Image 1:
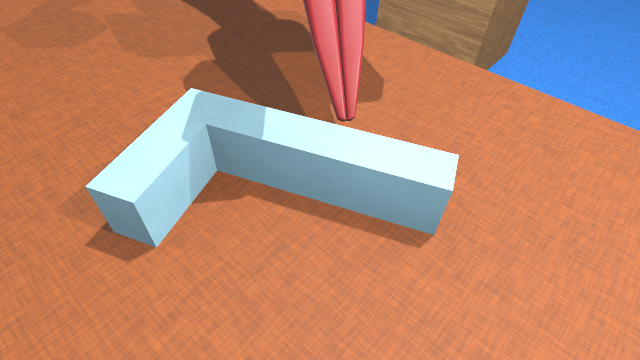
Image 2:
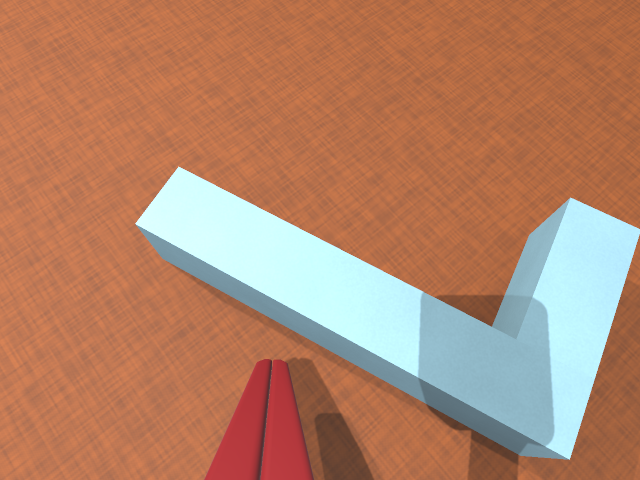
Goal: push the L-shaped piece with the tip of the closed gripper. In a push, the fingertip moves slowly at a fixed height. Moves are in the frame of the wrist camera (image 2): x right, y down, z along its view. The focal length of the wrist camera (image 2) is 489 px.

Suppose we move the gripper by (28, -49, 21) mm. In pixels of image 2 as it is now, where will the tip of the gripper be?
(359, 203)

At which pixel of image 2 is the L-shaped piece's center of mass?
(407, 306)

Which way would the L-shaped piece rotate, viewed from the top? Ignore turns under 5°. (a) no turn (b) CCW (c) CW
c

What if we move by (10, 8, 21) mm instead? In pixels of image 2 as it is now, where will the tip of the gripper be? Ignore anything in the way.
(308, 371)

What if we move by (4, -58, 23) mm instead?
(290, 180)

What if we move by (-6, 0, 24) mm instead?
(262, 346)

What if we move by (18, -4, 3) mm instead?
(333, 347)
